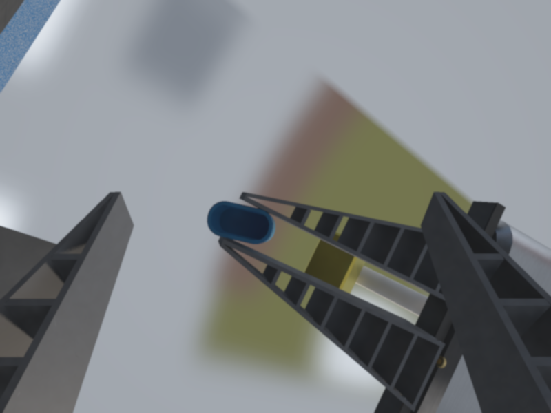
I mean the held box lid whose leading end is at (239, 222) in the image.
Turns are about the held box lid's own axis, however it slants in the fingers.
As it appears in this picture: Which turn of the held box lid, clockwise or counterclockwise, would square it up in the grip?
clockwise

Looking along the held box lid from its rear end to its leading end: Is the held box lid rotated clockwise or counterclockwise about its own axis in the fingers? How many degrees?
13° clockwise

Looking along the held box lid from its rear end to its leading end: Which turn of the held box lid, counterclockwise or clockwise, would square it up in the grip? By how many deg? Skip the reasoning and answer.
13° counterclockwise

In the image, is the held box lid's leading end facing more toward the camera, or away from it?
toward

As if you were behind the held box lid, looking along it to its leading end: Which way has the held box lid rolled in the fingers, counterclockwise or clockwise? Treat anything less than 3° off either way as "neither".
clockwise
